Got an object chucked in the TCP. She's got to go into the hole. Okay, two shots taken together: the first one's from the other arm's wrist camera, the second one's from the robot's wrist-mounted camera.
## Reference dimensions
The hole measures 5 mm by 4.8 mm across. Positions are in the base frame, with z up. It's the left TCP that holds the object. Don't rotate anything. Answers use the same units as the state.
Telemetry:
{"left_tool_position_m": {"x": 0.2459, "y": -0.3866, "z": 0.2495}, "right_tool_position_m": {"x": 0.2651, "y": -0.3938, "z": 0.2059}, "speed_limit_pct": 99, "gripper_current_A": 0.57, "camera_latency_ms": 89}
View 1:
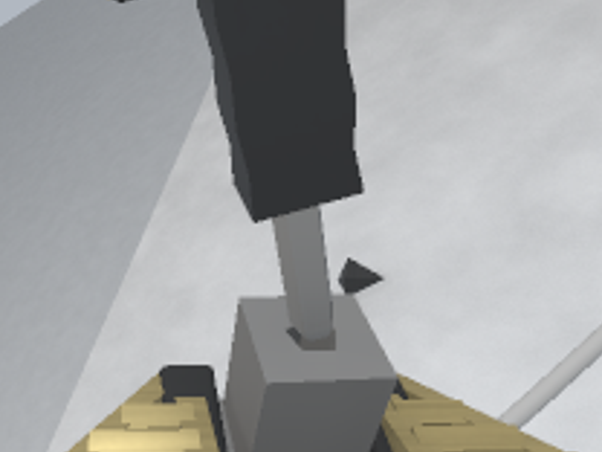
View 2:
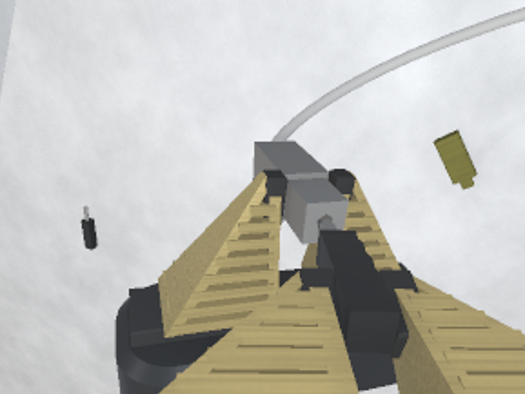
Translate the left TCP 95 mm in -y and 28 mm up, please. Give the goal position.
{"x": 0.2459, "y": -0.4816, "z": 0.2775}
